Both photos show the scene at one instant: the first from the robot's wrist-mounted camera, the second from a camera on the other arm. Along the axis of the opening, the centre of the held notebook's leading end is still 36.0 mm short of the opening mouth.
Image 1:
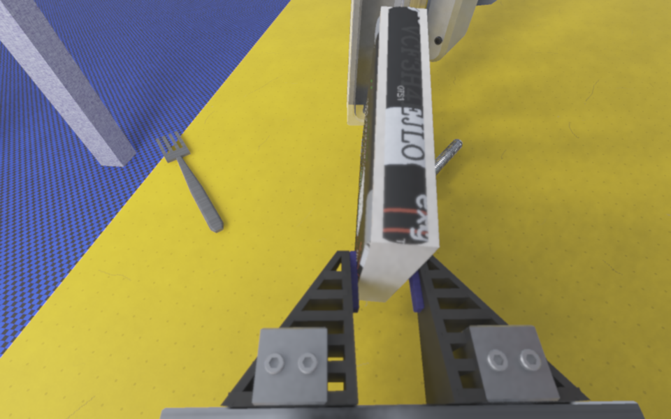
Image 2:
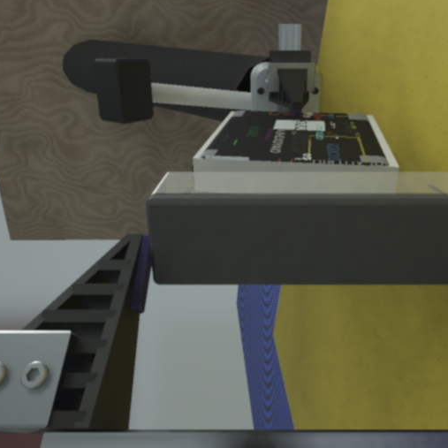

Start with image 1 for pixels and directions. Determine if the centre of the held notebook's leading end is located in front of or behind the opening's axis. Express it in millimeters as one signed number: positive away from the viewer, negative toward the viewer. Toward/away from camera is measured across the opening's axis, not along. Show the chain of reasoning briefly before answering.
Image 1: leading end at (385, 98), opening at (375, 58)
Image 2: leading end at (290, 179), opening at (312, 209)
Let g be the gap along the axis, d the offset away from image 1's camera, and s the offset to the right in image 1
s ≈ 2.9 mm
In image 1 it looks 16.6 mm out along the axis: 0.54 g + 0.84 d - 0.01 s = 16.6
In image 2 it looks 14.1 mm out along the axis: 0.41 g - 0.48 d - 0.77 s = 14.1
Solving: g = 36.0 mm, d = -3.3 mm
=> -3.3
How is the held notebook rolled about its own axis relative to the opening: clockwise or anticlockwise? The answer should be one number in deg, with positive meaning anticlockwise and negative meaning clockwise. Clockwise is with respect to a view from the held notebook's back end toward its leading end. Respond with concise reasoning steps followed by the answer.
Across its leading end, its midline runs from (369, 97) to (402, 99)
Matched to the opening, that would run from (369, 97) to (402, 99)
So it's rolled about 0°
=> 0
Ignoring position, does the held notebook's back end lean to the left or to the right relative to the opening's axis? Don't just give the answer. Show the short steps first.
Leading end at (385, 98)
50 mm back along its center line: (383, 199)
If it were straight, that would be at (396, 190)
The difference has a component of 14.7 px to the left
At about 2.77 px/mm, that's 14.7 / 2.77 = 5.3 mm
Its back end leans asin(5.3 / 50) = 6° that way, so its leading end points to the right
=> Left
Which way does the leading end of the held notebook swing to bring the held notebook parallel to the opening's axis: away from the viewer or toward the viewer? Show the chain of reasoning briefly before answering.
Leading end at (385, 98)
50 mm back along its center line: (383, 199)
If it were straight, that would be at (396, 190)
The difference has a component of 8.8 px away from the viewer
At about 1.54 px/mm, that's 8.8 / 1.54 = 5.7 mm
Its back end leans asin(5.7 / 50) = 7° that way, so its leading end points toward the viewer
=> Away
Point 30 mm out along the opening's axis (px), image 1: (379, 96)
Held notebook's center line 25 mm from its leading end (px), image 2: (294, 158)
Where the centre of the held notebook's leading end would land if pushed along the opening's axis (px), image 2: (299, 215)
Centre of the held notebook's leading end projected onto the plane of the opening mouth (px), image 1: (380, 51)
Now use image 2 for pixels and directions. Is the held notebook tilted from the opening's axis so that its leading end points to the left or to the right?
Left
